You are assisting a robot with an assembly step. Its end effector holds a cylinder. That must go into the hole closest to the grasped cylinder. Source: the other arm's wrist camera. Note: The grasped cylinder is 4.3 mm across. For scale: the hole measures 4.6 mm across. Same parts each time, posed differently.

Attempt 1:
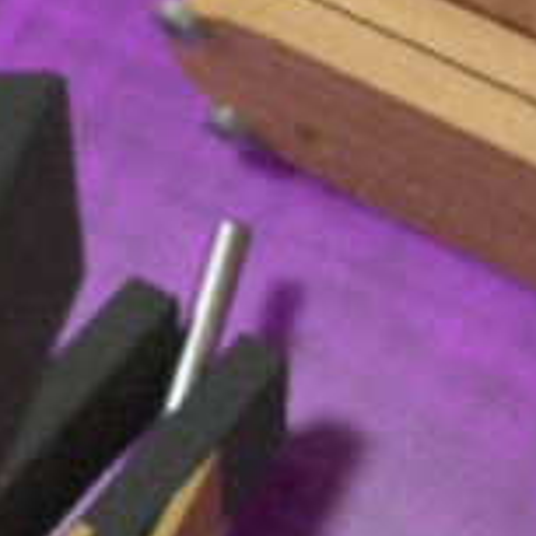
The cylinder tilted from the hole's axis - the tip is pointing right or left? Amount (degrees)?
Left, 16°
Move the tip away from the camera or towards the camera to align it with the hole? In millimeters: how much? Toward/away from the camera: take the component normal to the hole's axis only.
Towards, 3.6 mm
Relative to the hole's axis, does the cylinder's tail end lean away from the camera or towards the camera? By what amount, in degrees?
Towards, 8°
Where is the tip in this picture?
(234, 225)
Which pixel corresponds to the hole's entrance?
(312, 139)
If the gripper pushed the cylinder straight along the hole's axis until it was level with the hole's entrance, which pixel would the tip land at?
(292, 137)

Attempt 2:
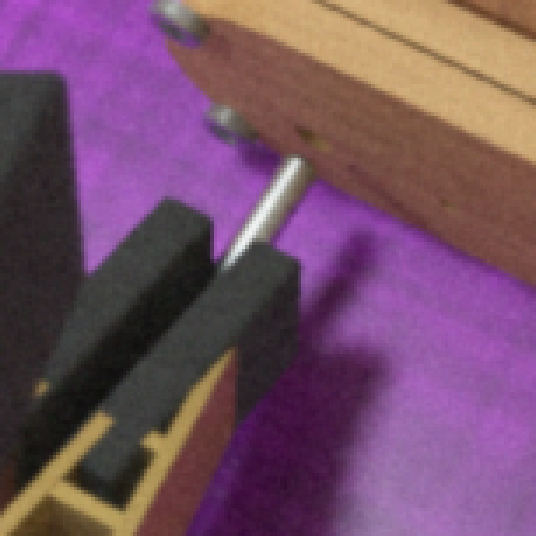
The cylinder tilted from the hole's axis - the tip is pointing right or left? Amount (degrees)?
0°
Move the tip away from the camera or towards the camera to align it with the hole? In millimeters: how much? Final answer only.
Away, 1.1 mm
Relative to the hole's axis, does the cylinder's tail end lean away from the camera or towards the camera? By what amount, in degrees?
0°
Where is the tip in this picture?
(304, 161)
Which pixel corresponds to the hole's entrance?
(312, 139)
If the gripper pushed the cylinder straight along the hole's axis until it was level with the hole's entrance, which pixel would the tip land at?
(319, 139)

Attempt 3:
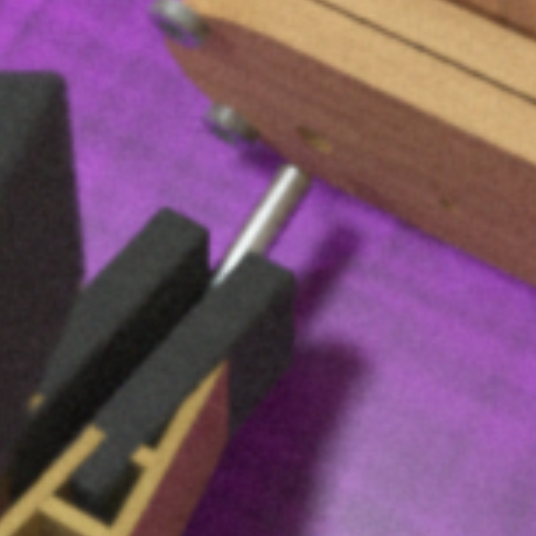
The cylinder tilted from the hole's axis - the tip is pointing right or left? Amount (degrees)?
0°
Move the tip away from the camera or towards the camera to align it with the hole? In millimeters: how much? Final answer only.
Towards, 2.6 mm
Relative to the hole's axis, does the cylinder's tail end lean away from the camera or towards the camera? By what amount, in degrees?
0°
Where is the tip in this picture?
(300, 171)
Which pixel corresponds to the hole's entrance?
(312, 139)
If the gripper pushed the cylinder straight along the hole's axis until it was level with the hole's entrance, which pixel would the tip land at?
(315, 148)

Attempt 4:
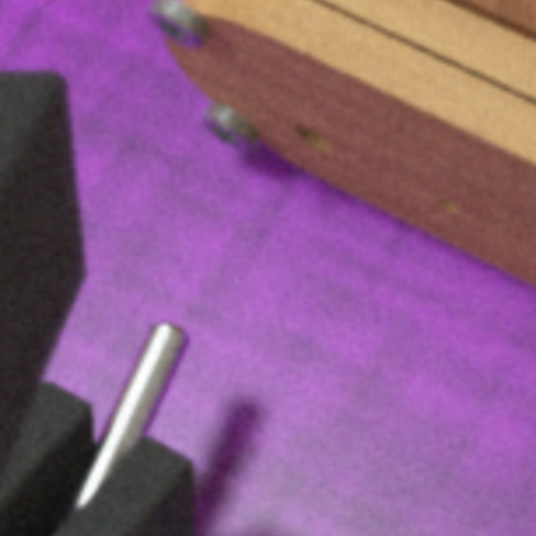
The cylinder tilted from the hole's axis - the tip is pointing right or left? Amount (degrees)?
Left, 8°
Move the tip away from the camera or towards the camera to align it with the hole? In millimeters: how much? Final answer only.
Away, 1.1 mm
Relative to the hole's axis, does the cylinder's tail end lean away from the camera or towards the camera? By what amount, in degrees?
Towards, 3°
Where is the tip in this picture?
(173, 327)
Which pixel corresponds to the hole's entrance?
(312, 139)
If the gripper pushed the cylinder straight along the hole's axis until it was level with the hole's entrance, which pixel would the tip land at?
(304, 130)

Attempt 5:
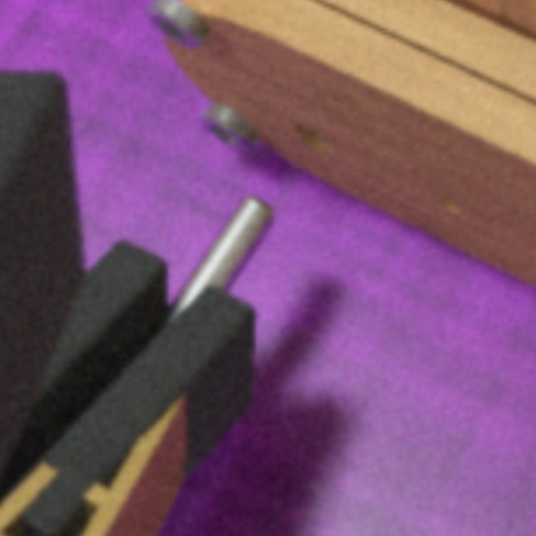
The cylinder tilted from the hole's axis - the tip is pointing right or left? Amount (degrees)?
0°
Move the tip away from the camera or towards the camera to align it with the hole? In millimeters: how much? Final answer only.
Away, 1.3 mm
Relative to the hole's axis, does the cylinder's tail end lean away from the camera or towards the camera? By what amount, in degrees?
Towards, 2°
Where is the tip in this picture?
(261, 204)
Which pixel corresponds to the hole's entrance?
(312, 139)
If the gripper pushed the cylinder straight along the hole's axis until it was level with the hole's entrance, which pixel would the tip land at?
(309, 132)

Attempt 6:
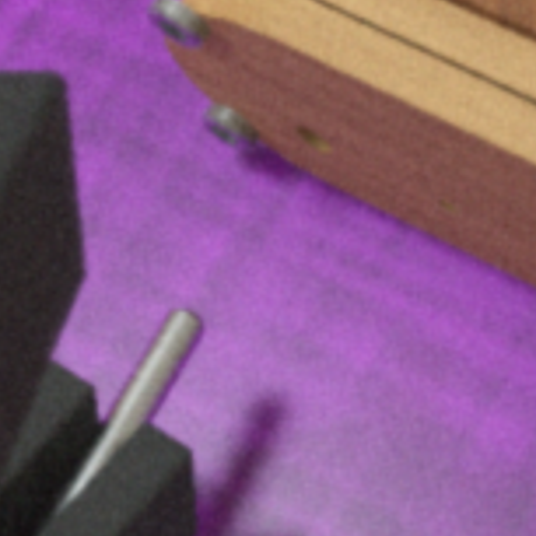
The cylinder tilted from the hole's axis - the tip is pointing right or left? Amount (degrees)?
Left, 2°
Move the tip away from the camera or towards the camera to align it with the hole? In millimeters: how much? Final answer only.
Away, 3.5 mm
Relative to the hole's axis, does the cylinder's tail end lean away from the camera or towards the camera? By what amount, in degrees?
Towards, 8°
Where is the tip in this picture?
(190, 315)
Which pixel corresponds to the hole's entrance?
(312, 139)
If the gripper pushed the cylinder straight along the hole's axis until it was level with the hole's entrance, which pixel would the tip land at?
(313, 128)

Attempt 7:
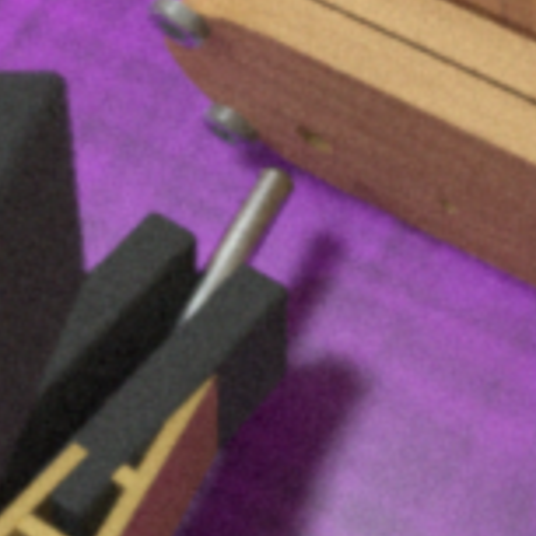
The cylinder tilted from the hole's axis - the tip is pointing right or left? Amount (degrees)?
Left, 3°
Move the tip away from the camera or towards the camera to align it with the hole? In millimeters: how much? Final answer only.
Towards, 2.7 mm
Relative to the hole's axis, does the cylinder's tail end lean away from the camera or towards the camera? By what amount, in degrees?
Towards, 5°
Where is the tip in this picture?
(280, 174)
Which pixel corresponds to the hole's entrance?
(312, 139)
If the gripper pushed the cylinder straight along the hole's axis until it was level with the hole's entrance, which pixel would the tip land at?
(302, 141)
